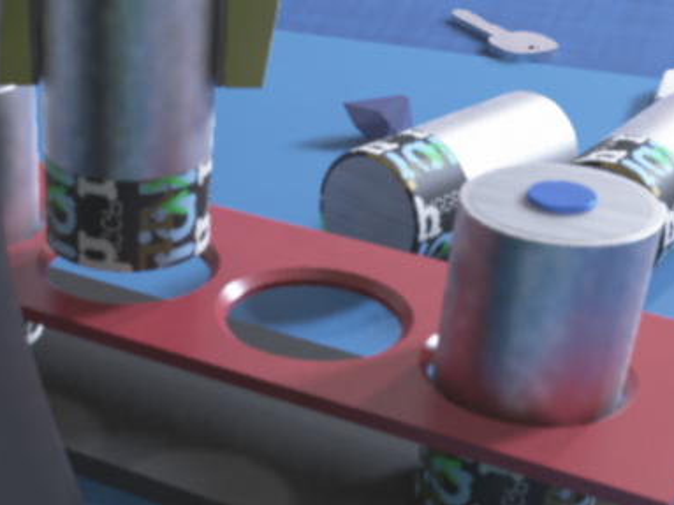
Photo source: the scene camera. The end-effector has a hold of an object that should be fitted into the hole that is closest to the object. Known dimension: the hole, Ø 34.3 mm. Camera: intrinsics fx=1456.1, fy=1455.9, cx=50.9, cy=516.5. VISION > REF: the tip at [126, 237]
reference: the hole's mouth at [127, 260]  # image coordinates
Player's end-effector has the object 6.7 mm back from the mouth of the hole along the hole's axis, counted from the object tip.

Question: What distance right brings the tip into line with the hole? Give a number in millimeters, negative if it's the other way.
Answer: 0.3
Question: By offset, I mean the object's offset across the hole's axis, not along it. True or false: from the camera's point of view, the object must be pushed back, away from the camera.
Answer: True
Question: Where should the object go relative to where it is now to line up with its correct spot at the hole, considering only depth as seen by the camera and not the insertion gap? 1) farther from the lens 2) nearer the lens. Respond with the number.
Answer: 1
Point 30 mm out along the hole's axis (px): [129, 120]
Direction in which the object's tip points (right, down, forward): [0.02, 0.81, 0.59]
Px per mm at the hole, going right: 4.8
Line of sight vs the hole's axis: 64°
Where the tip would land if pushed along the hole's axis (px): [126, 267]
